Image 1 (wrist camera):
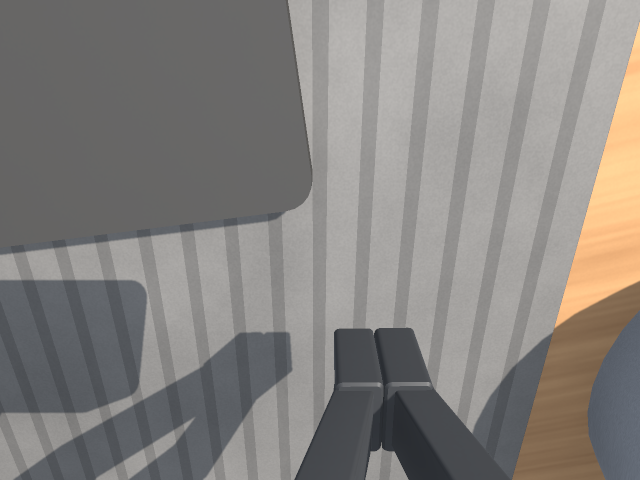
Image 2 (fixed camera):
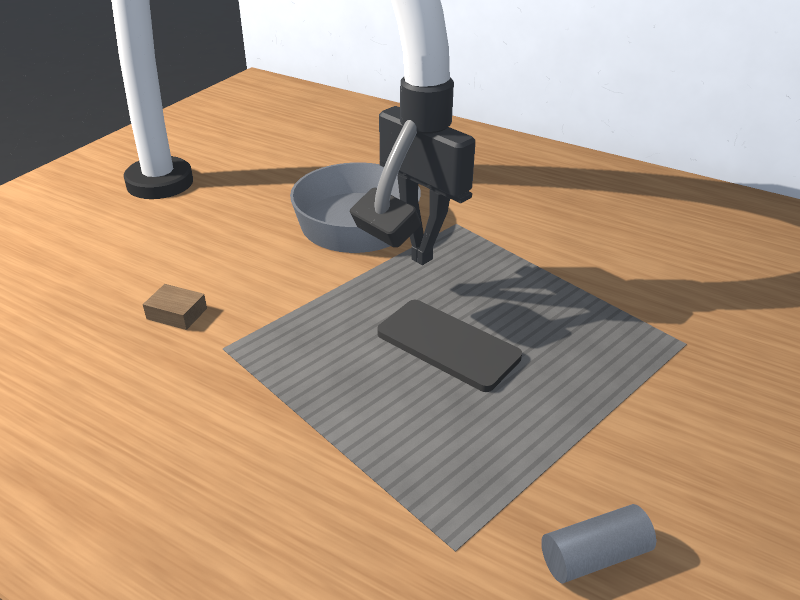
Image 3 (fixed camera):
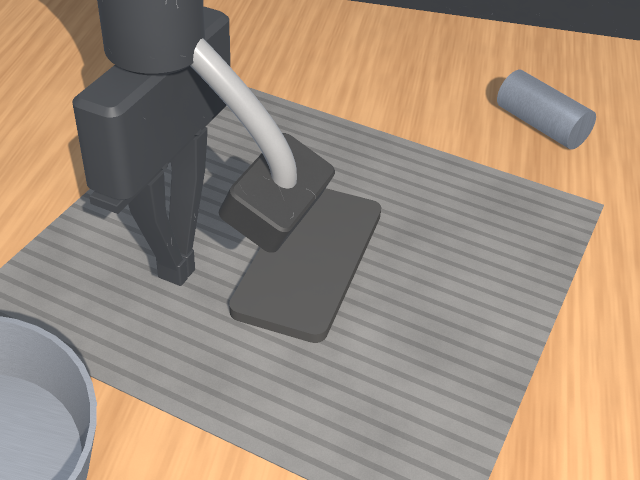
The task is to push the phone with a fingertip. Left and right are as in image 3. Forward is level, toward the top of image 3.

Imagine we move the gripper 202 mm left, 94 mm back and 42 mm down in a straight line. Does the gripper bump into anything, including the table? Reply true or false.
true
